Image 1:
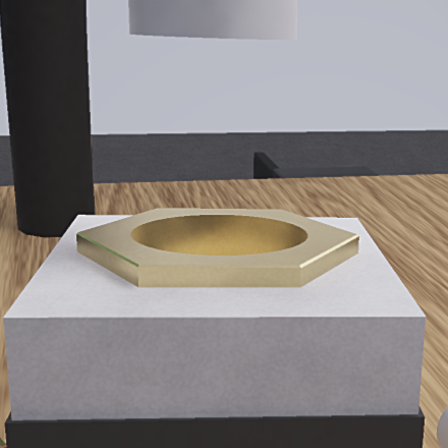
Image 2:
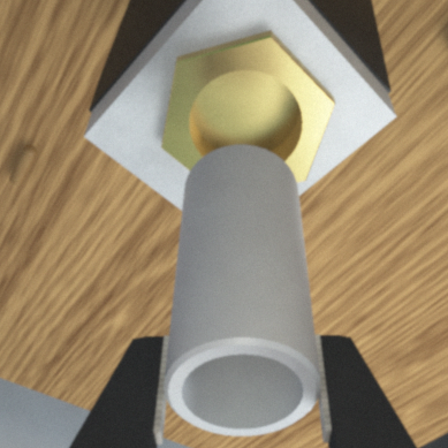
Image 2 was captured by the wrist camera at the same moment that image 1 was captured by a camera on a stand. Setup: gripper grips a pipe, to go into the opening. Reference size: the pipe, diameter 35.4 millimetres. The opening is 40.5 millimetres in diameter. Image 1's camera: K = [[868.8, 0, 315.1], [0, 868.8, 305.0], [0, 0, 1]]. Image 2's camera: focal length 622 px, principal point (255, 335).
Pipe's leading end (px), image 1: (213, 36)
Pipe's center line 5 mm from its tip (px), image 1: (213, 11)
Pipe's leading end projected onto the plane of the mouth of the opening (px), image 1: (214, 234)
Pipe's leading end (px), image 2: (241, 196)
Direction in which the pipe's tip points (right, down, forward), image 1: [-0.03, 0.95, 0.31]
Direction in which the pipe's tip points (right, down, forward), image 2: [-0.02, -0.73, 0.68]
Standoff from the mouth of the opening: 43.2 mm
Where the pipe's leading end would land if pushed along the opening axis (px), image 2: (240, 126)
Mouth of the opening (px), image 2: (246, 126)
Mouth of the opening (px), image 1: (220, 233)
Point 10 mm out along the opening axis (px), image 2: (246, 140)
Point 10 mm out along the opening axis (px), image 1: (220, 190)
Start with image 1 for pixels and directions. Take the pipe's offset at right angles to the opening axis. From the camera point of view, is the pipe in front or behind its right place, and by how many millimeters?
In front, 1.3 mm
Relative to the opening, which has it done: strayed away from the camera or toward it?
toward
